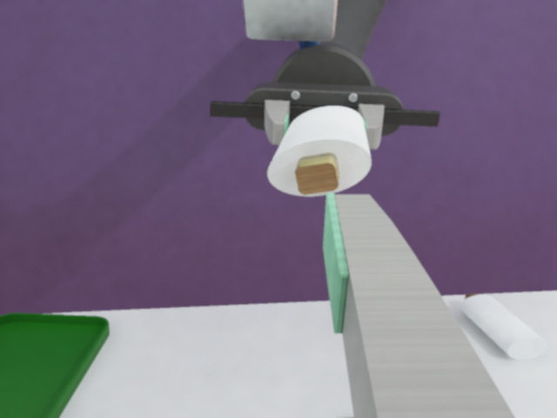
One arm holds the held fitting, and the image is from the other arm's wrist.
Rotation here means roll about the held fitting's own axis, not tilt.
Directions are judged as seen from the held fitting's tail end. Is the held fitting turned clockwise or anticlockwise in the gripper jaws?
Clockwise
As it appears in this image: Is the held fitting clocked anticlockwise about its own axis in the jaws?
Yes
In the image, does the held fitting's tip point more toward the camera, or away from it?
Toward
